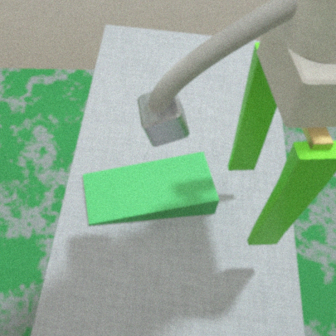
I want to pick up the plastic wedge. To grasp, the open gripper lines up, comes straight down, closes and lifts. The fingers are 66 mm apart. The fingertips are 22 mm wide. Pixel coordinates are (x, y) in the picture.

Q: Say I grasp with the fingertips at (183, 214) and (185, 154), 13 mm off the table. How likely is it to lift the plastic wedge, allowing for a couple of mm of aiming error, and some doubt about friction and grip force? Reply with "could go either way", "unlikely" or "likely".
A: could go either way
